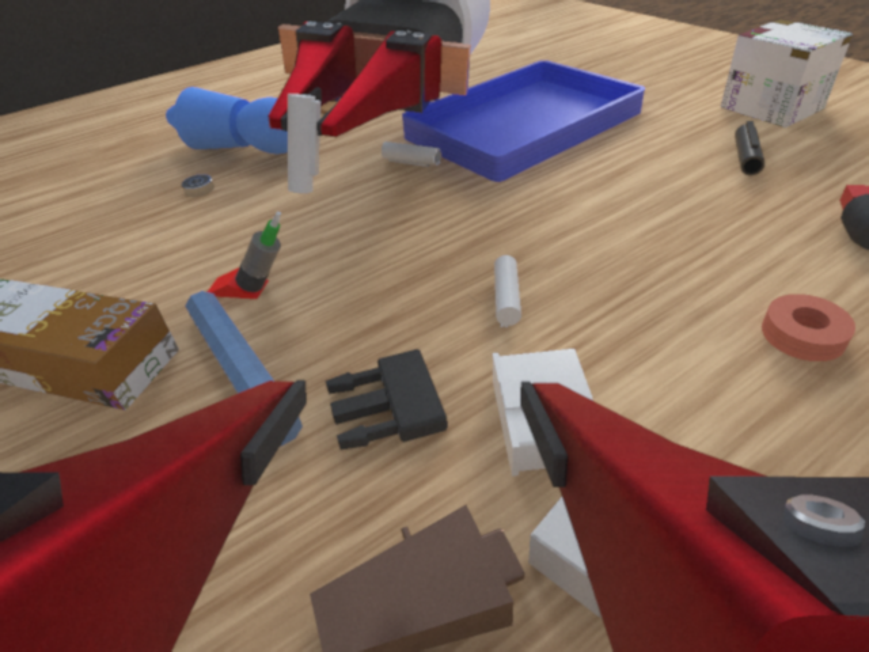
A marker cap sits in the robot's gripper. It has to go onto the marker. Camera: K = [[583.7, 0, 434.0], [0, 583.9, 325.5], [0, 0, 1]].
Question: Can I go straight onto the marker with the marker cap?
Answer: Not yet. Tilt the marker cap's tail end 22 deg to the right and 24 deg nearer to the camera, pivoting on its leading end. Move the marker cap 4 mm to the left and 1 mm nearer to the camera. Then slide it straight on.
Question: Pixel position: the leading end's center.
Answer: (300,190)
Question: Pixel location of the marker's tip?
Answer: (278,213)
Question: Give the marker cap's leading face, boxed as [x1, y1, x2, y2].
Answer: [287, 188, 312, 193]
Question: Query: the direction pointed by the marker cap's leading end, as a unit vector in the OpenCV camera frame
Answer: [-0.10, 0.91, 0.40]
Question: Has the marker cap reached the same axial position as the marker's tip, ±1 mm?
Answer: no
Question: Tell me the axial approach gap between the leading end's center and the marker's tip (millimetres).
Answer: 14 mm
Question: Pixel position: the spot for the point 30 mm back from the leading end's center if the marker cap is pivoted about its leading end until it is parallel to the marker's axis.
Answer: (327,129)
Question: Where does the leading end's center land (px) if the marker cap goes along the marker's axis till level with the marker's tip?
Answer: (289,216)
